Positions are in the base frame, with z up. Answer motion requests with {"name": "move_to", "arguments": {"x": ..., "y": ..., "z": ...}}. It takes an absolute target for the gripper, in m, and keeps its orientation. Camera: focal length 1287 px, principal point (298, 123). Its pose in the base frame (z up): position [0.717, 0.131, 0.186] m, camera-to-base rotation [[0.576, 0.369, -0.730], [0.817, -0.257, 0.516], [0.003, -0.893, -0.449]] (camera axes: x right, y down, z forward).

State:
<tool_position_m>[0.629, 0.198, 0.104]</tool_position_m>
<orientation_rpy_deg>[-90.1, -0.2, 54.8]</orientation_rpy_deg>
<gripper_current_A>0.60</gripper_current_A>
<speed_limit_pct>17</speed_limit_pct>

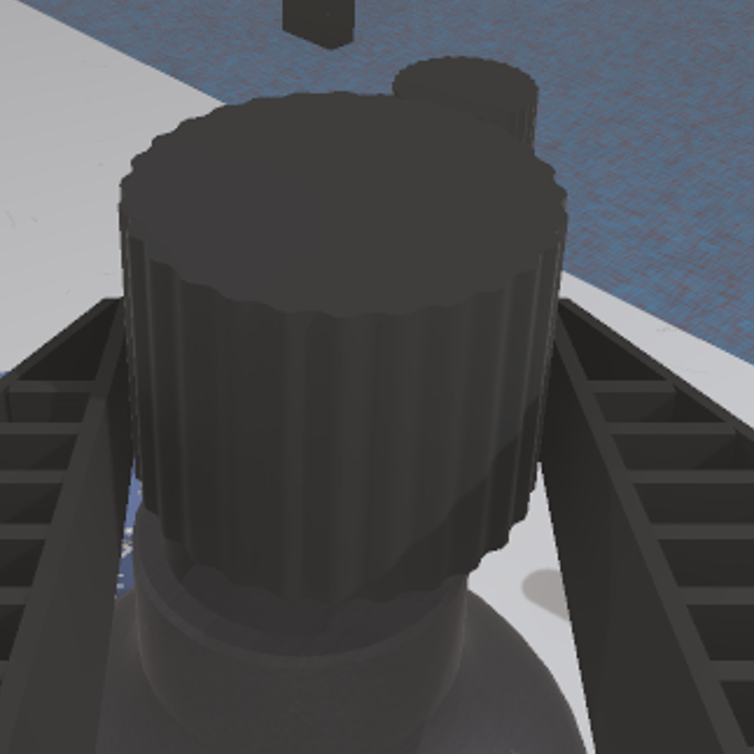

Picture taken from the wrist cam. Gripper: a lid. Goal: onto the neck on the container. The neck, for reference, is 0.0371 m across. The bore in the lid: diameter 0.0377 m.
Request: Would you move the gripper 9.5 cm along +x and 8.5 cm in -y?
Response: {"name": "move_to", "arguments": {"x": 0.724, "y": 0.113, "z": 0.104}}
